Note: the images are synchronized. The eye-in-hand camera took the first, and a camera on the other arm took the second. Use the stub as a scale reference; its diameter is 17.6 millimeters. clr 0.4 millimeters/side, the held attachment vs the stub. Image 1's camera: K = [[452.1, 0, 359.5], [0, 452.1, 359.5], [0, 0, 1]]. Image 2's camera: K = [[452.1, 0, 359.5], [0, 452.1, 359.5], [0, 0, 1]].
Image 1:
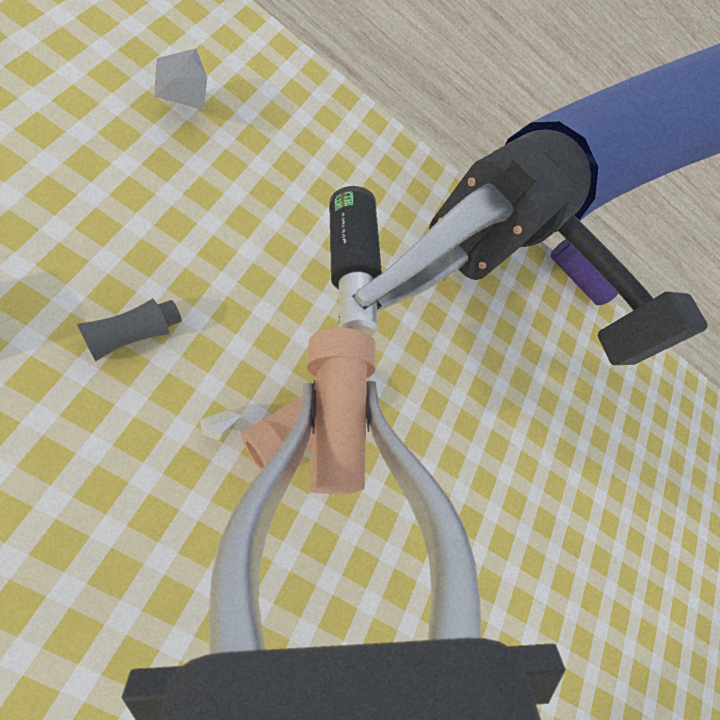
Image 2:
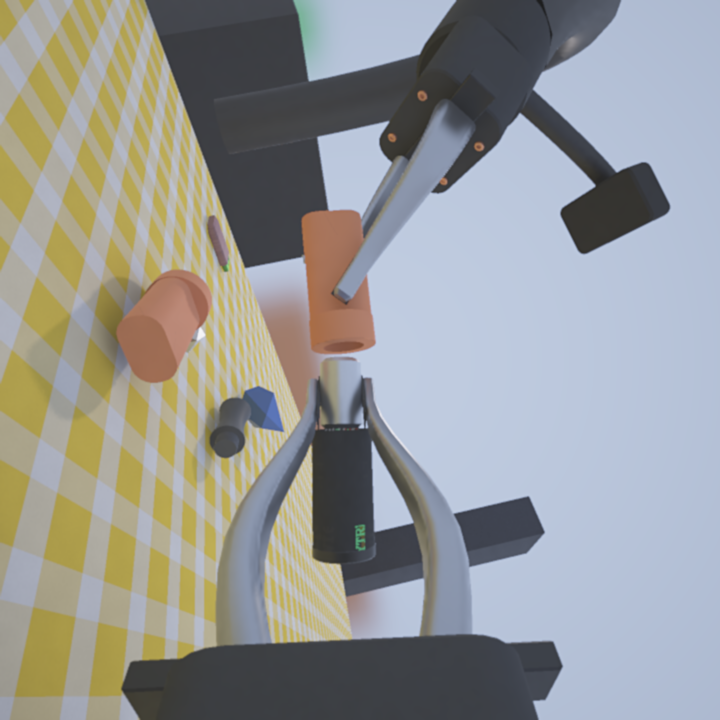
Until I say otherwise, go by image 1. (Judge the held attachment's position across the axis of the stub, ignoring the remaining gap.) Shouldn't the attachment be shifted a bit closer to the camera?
No
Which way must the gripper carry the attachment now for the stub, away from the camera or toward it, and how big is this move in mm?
Away from the camera, 5.0 mm.
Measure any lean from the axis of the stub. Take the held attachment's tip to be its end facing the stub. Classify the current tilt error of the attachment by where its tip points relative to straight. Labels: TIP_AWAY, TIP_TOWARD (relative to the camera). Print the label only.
TIP_TOWARD
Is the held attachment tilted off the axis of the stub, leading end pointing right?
yes
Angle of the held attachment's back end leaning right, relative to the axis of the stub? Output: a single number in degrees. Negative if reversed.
-4
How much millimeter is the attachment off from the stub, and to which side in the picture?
8.0 mm to the left
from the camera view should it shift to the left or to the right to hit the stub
to the right
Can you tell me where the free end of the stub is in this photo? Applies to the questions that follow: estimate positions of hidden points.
(359, 333)
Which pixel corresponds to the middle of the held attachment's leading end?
(342, 342)
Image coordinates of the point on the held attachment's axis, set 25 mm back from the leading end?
(340, 396)
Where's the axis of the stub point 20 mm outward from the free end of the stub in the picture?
(361, 372)
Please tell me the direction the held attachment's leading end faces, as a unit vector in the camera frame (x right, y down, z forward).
[0.02, -0.92, 0.39]
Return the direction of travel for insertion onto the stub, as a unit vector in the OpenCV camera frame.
[-0.05, -0.90, 0.44]
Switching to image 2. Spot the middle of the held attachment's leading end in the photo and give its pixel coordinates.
(343, 346)
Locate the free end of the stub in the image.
(340, 359)
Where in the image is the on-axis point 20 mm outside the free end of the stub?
(339, 314)
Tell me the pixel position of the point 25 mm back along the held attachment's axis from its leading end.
(338, 294)
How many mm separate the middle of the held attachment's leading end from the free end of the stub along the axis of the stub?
7.2 mm
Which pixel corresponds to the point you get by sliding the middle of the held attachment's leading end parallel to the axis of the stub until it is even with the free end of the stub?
(344, 362)
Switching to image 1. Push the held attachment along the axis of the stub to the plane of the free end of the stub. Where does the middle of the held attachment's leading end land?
(341, 328)
